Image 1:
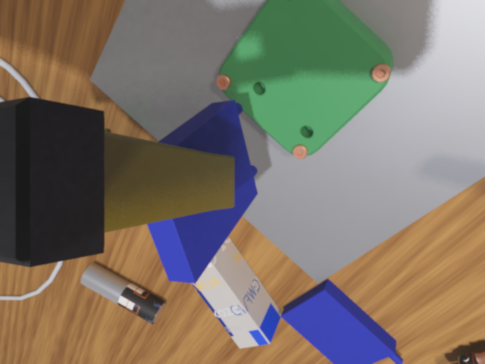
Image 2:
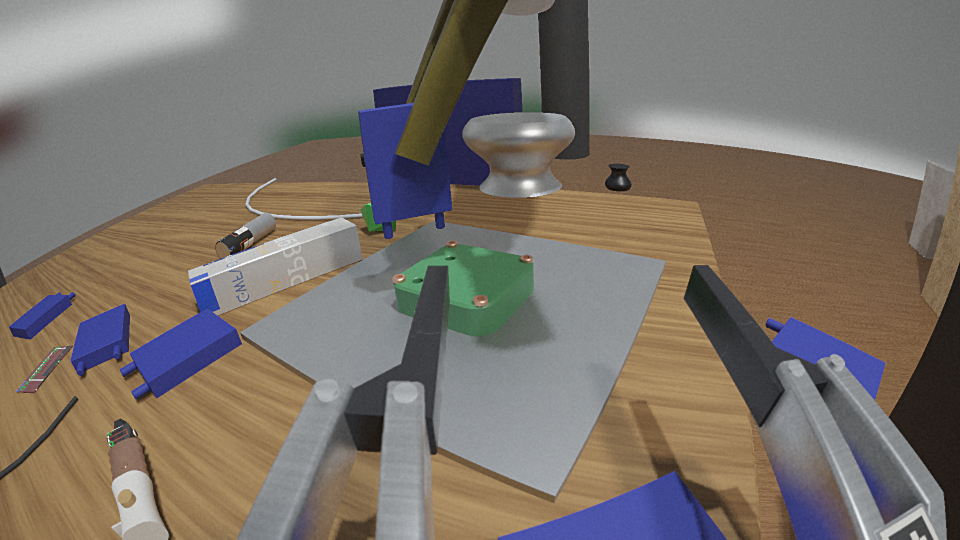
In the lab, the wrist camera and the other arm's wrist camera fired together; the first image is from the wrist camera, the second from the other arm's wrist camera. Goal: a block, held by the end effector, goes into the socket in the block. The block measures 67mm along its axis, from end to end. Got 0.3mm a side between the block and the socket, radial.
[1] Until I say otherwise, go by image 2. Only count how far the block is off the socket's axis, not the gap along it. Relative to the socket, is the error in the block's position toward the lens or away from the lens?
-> Away from the lens

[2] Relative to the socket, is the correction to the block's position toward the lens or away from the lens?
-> Toward the lens

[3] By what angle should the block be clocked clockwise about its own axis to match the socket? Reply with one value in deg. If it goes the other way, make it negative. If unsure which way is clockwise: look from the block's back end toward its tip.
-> -39
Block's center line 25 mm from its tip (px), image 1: (221, 165)
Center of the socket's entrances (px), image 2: (434, 268)

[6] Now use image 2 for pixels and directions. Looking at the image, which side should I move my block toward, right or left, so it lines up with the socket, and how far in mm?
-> Right, 7.8 mm
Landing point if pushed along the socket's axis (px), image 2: (418, 261)
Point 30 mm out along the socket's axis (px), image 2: (428, 214)
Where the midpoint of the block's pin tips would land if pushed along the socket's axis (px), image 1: (258, 125)
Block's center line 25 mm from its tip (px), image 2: (409, 187)
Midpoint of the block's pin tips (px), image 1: (245, 139)
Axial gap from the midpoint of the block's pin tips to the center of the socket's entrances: 16.8 mm
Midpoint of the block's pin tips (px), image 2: (415, 232)
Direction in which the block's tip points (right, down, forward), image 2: [0.07, 0.90, 0.44]
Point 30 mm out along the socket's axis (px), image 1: (259, 136)
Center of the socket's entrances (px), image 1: (282, 110)
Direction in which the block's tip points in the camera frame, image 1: [0.37, -0.47, 0.80]

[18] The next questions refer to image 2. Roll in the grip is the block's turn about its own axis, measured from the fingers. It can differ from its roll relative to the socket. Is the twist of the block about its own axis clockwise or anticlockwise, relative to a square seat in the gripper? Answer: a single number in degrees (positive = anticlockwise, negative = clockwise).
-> 0
